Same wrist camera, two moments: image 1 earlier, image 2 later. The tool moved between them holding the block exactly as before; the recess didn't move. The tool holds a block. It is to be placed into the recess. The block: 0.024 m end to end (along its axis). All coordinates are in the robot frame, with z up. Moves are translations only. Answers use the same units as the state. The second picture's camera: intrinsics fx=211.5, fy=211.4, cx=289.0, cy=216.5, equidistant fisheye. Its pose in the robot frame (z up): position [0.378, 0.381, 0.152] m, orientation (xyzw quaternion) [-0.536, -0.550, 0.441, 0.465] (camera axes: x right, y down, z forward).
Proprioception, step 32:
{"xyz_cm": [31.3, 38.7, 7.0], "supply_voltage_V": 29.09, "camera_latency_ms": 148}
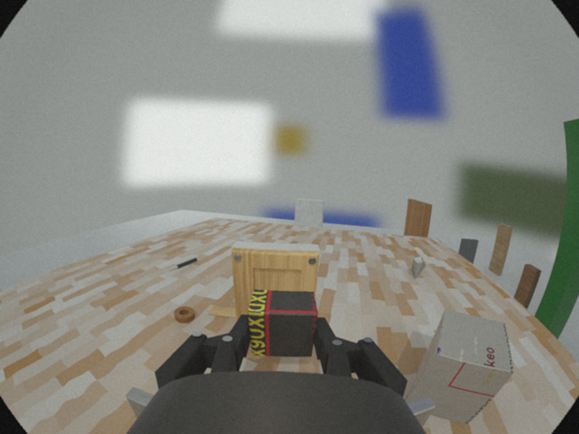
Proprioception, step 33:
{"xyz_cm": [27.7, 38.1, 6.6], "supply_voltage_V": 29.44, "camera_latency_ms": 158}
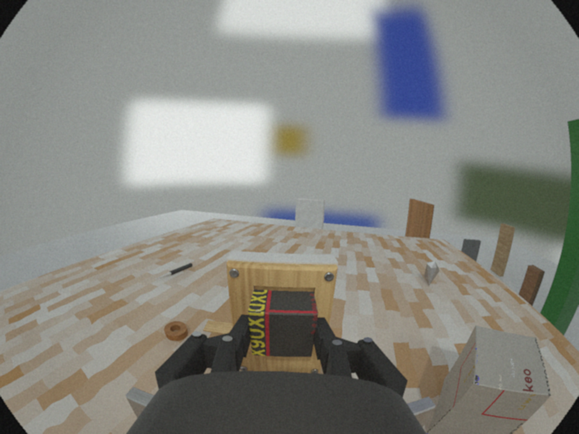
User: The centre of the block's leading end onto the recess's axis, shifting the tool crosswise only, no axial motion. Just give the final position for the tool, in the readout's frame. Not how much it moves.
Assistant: [27.7, 38.1, 6.6]
